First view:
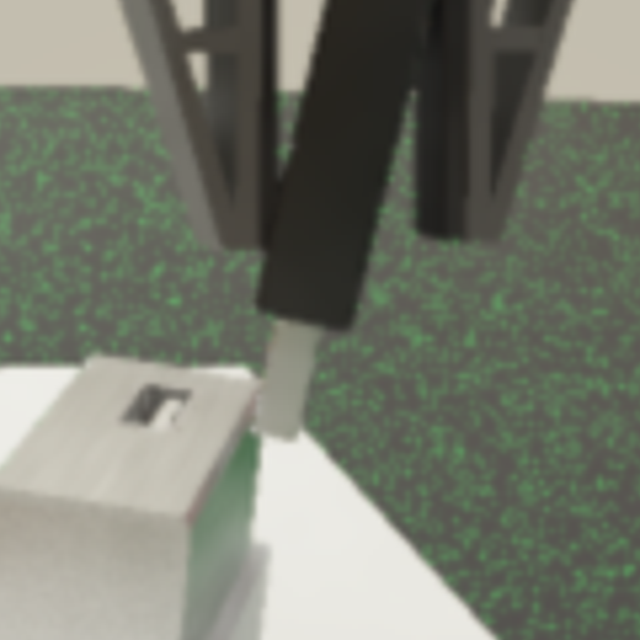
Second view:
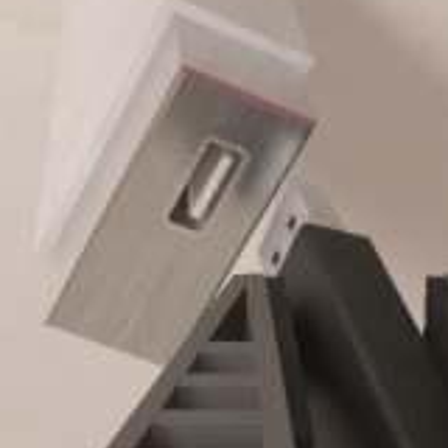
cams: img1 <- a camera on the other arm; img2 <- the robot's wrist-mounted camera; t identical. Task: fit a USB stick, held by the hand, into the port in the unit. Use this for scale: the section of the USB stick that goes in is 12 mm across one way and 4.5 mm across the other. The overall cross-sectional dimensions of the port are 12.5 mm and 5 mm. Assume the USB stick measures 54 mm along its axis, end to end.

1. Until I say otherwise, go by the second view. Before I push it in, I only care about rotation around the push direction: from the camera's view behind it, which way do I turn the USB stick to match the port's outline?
Clockwise
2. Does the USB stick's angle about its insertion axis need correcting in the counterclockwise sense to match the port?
No.
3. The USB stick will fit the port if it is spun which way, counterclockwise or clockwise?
clockwise
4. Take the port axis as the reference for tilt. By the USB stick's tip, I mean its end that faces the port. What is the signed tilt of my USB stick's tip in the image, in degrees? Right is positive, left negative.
-5.3°
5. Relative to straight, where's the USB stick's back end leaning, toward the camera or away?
It's leaning away from the camera.
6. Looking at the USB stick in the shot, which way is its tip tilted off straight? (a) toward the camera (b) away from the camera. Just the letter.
a
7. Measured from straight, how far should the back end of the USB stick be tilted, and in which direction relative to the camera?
3.6°, toward the camera
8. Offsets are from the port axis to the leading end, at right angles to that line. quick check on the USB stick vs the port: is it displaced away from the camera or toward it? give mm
away from the camera, 7 mm
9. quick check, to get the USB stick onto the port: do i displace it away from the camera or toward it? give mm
toward the camera, 7 mm
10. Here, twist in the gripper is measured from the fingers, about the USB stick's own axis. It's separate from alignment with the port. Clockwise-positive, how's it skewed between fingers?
+21.1°
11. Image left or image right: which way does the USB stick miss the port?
Image right
